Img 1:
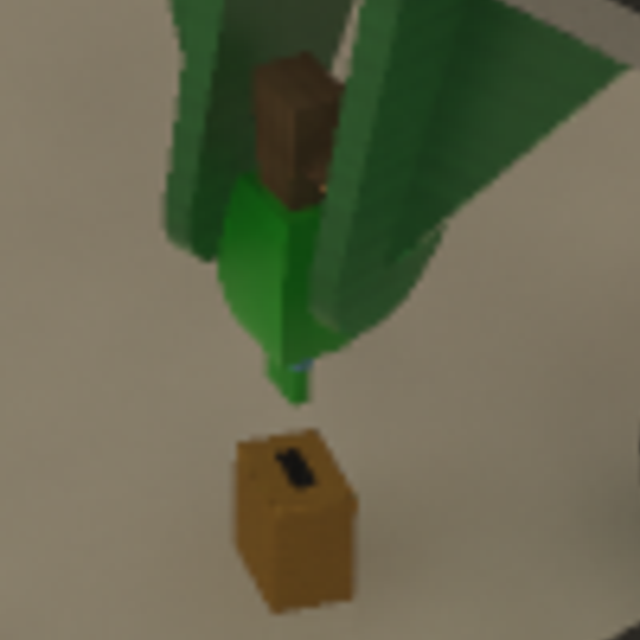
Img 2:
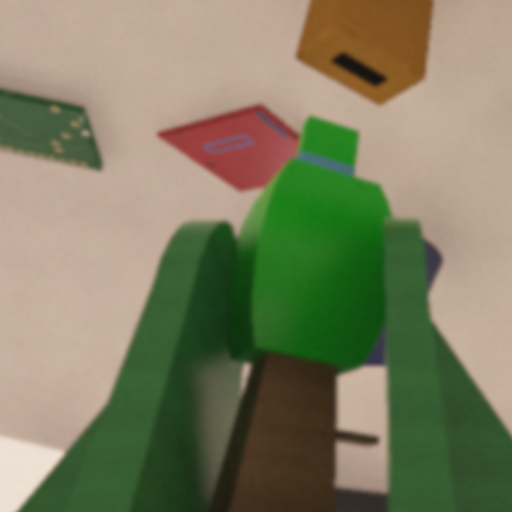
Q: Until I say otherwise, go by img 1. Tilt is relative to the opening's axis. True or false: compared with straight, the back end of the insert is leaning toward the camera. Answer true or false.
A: true

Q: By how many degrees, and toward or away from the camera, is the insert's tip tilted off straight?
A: 2 degrees, away from the camera.

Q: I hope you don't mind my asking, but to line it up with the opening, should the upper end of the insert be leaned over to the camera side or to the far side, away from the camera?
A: Far side

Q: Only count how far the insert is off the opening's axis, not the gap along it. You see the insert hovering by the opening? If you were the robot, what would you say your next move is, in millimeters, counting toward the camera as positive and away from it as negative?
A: +2 mm

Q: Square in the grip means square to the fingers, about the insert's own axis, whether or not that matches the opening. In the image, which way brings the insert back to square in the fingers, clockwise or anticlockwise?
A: anticlockwise

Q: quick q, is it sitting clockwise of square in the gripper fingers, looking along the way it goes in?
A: yes

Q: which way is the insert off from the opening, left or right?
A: left

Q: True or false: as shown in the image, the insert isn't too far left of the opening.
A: False

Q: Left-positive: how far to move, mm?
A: -1 mm

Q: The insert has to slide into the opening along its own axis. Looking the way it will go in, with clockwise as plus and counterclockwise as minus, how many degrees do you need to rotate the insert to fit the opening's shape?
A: +12°

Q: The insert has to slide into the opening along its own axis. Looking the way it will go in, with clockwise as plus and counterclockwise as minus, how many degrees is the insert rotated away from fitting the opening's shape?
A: -12°
